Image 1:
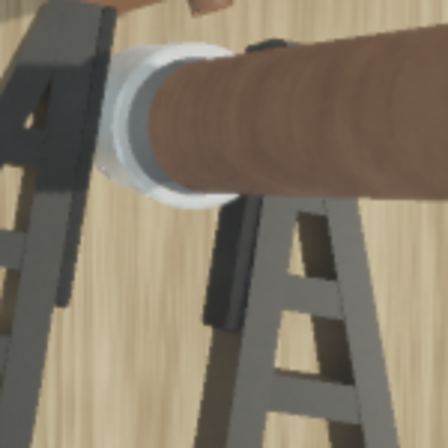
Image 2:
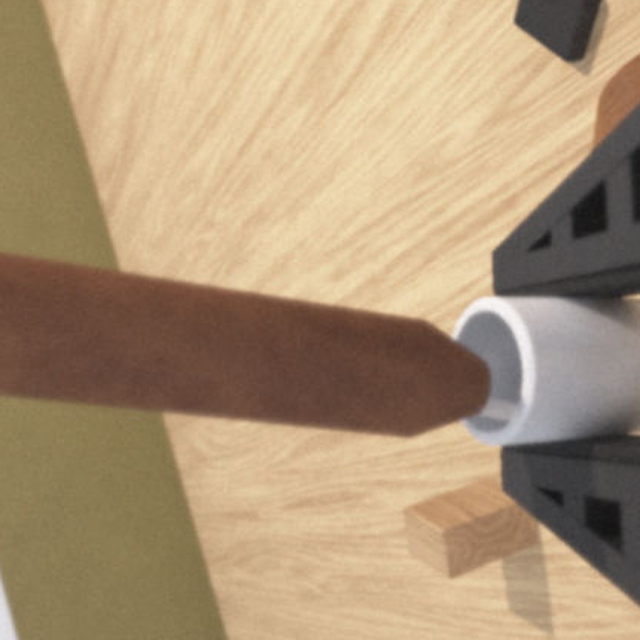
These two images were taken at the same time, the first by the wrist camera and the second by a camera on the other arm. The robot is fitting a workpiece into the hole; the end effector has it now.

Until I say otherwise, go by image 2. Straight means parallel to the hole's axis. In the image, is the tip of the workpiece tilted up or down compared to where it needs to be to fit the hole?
down

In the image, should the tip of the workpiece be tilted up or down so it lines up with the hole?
up

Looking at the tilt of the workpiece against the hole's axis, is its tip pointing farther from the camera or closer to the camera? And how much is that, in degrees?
5° closer

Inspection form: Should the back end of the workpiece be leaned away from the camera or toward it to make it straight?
The back end should be leaned 5° toward the camera.
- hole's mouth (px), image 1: (195,126)
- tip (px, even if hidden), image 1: (182,127)
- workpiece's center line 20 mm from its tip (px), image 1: (273,122)
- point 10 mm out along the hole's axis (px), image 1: (219,130)
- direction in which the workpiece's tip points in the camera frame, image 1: [-0.40, 0.02, 0.91]
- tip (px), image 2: (476,386)
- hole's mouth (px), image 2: (485,371)
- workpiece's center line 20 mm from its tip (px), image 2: (285,361)
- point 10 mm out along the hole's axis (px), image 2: (399,375)
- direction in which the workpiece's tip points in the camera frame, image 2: [0.91, 0.12, 0.39]
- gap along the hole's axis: 1.4 mm
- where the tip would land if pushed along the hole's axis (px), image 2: (488,386)
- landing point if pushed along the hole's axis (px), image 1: (179,127)
